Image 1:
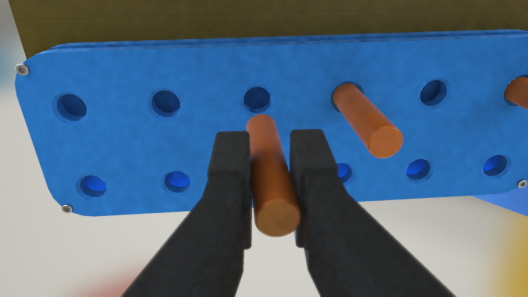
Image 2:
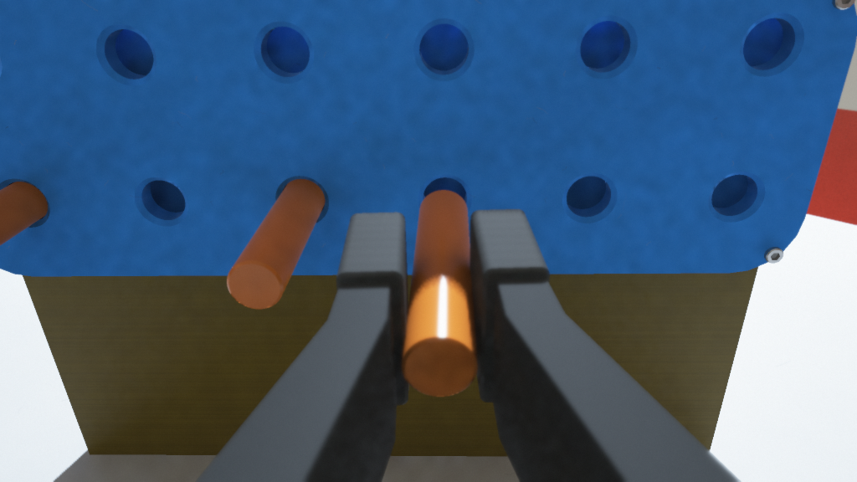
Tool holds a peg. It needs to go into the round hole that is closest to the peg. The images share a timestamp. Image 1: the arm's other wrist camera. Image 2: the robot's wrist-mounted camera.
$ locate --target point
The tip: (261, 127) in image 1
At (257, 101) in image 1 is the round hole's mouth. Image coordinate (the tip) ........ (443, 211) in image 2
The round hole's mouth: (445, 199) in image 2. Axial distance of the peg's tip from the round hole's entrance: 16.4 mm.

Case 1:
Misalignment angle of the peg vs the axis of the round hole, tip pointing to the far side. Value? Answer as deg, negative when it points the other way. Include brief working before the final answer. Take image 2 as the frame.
If it were straight, the peg would be seen about 24° from end-on
It's seen about 24° from end-on
Its rear end leans 24 - 24 = 0°
So: 0

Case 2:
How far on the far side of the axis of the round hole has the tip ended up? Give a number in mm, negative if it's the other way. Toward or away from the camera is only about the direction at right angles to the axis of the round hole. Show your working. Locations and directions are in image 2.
Image 2: tip at (443, 211), round hole at (445, 199)
Image 1: tip at (261, 127), round hole at (257, 101)
Let g be the gap along the axis, d the offset away from image 2's camera, and s the offset to the right in image 2
s ≈ -0.3 mm
In image 2 it looks 2.5 mm out along the axis: 0.38 g + 0.92 d = 2.5
In image 1 it looks 9.3 mm out along the axis: 0.33 g - 0.94 d - 0.12 s = 9.3
Solving: g = 16.5 mm, d = -4.1 mm
So: -4.1

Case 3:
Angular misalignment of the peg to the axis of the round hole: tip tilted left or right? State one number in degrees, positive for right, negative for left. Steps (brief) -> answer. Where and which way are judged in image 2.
Tip at (443, 211)
50 mm back along its center line: (439, 354)
If it were straight, that would be at (443, 351)
The difference has a component of 3.7 px left
At about 6.97 px/mm, that's 3.7 / 6.97 = 0.5 mm
Its rear end leans asin(0.5 / 50) = 1° that way, so its tip points right
So: 1
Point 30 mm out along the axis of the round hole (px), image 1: (262, 132)
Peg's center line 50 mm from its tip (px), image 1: (276, 210)
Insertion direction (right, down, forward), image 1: [-0.07, -0.45, 0.89]
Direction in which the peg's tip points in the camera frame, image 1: [-0.08, -0.44, 0.90]
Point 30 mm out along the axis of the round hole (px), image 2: (445, 256)
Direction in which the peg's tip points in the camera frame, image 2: [0.03, -0.46, 0.89]
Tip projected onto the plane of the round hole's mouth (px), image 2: (443, 184)
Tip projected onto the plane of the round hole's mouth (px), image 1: (258, 111)

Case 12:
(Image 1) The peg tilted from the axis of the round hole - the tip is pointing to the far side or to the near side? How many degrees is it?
Far side, 1°

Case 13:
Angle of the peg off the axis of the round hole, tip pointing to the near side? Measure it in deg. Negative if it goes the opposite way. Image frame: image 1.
-1
